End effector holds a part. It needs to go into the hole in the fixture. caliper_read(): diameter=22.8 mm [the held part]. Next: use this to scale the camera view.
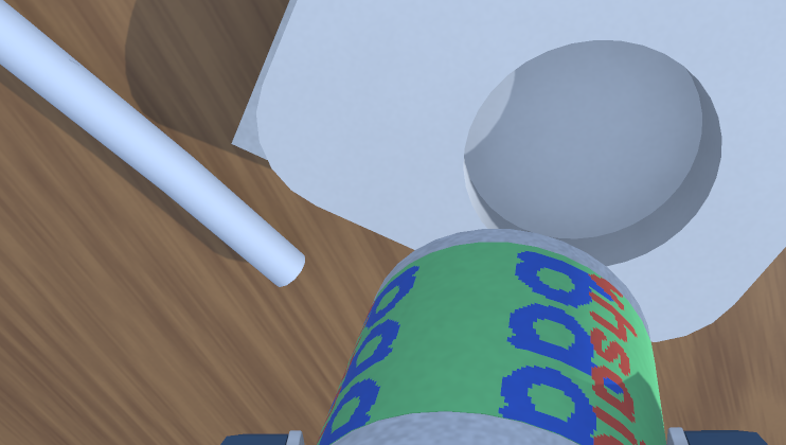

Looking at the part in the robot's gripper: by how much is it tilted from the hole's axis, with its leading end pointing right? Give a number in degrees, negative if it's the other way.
8
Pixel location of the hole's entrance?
(589, 163)
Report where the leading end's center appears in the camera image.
(506, 333)
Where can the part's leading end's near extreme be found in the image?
(478, 239)
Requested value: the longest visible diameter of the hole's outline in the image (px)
261
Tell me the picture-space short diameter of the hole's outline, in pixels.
223
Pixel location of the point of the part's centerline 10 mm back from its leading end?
(495, 418)
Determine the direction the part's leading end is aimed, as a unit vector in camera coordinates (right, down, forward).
[0.23, -0.46, 0.86]
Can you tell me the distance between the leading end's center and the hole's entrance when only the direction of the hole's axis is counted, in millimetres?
29.7
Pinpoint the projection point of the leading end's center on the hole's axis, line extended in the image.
(651, 317)
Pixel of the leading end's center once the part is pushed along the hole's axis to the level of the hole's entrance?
(489, 178)
